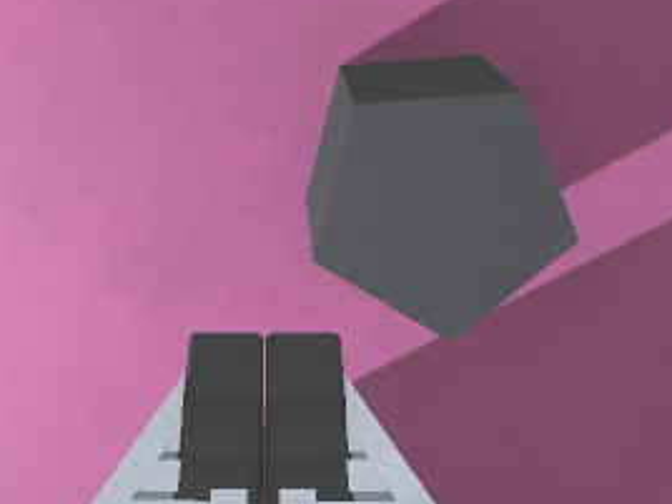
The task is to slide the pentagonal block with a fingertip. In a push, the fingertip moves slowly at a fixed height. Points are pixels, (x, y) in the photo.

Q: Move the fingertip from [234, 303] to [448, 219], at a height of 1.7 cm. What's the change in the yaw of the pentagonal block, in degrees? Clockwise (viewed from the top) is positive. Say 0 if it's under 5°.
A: -29
